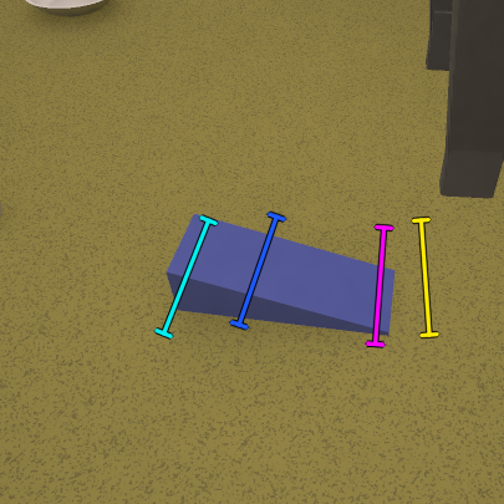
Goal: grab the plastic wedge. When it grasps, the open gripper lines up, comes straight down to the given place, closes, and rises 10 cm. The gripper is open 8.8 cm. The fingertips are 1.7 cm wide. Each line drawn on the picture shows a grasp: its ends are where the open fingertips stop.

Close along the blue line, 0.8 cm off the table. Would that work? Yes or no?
Yes
